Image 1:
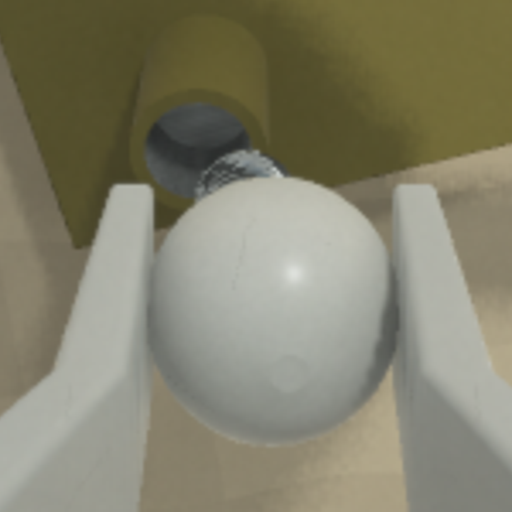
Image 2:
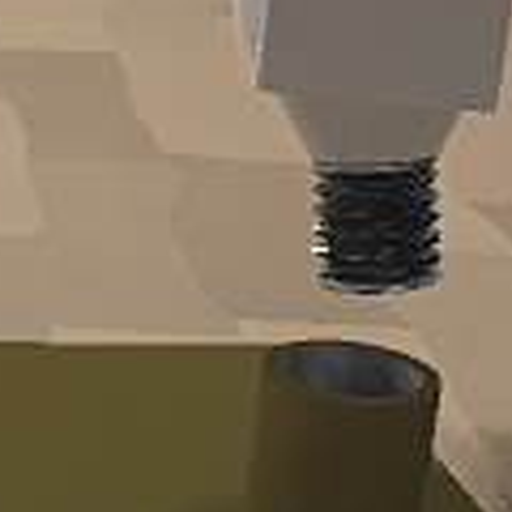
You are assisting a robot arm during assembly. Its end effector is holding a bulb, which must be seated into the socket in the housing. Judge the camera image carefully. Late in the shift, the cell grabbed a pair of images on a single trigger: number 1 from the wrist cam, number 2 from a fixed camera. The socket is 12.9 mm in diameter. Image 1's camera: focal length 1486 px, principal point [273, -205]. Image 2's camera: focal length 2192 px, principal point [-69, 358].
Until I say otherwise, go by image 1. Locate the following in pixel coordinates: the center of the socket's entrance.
[198, 151]
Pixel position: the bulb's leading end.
[244, 197]
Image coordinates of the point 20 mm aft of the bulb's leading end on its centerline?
[265, 276]
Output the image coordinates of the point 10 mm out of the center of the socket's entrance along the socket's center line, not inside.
[193, 196]
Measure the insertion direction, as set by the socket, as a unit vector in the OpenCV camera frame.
[0.00, -0.28, 0.96]
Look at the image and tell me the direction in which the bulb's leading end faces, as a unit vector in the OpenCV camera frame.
[-0.12, -0.14, 0.98]
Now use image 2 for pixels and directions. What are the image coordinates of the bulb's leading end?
[378, 281]
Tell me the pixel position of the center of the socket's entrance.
[351, 371]
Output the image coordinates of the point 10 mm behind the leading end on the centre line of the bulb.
[375, 175]
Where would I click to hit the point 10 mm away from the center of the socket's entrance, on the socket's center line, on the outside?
[365, 269]
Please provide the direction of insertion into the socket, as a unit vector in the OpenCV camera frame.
[-0.06, 0.93, 0.36]
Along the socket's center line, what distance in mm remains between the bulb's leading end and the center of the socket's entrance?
7.1 mm
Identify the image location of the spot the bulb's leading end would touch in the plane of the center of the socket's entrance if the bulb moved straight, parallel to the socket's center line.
[368, 351]
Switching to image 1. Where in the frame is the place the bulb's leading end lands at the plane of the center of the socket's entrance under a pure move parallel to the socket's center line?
[245, 165]
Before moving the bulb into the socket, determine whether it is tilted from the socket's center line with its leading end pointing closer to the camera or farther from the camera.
Farther
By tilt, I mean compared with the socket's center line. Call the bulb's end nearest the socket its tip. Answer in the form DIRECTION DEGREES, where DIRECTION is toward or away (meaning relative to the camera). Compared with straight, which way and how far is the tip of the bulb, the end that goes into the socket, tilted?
away 9.0
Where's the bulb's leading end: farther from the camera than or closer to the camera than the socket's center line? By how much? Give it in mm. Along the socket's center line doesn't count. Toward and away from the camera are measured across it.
1.5 mm farther
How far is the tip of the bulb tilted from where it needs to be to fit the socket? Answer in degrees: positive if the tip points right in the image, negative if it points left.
-6.4°
